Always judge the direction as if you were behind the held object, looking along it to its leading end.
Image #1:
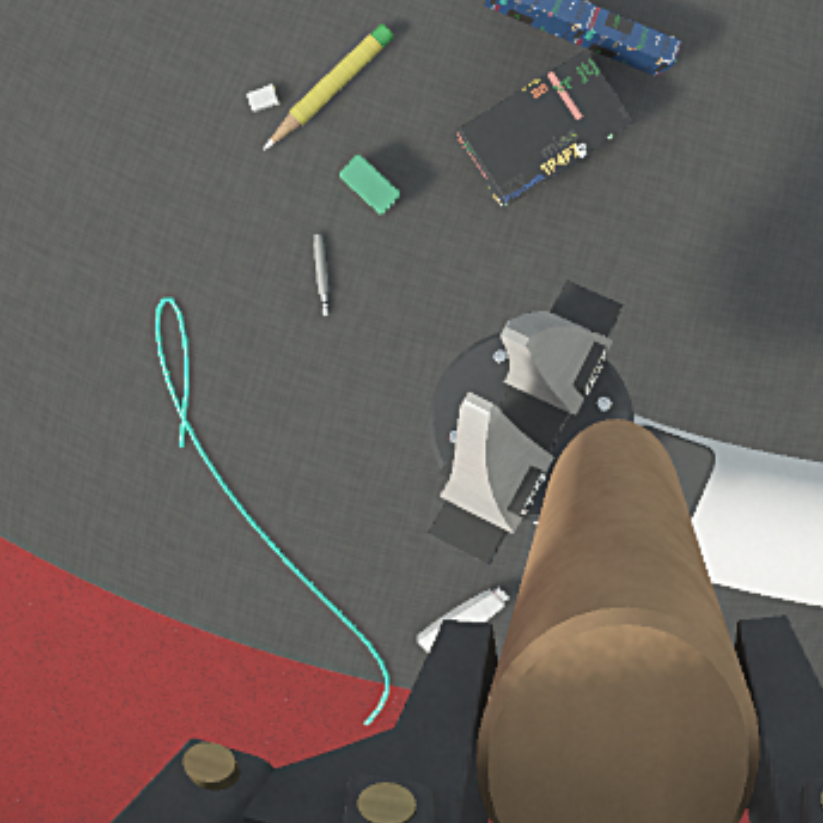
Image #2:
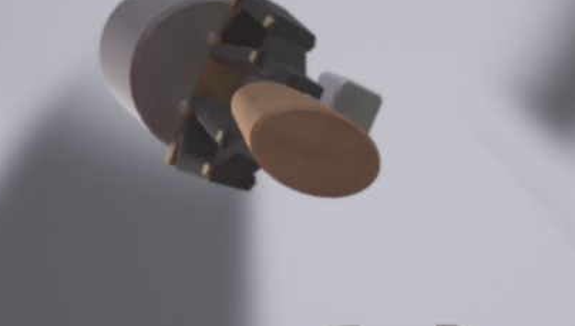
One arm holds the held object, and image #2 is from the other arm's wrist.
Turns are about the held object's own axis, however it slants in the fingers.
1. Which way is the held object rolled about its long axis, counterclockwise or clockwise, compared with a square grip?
Clockwise
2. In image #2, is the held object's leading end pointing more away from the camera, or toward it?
Toward
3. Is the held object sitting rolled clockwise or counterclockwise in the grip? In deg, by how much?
Clockwise, 3 degrees
